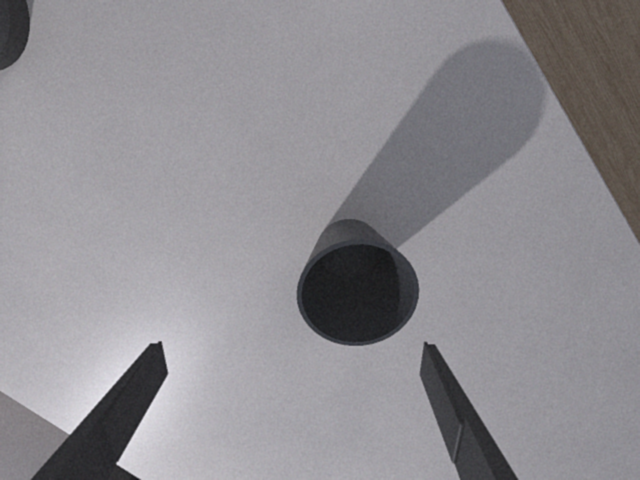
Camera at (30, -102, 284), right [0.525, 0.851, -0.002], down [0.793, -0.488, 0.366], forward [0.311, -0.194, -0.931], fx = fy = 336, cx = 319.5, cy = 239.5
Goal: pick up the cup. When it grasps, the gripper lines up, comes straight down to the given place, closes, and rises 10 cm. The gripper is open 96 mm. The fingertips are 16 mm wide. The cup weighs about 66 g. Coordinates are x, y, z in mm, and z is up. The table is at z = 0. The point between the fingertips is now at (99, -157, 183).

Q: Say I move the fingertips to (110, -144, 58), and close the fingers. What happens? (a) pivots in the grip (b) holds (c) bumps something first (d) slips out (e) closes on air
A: c
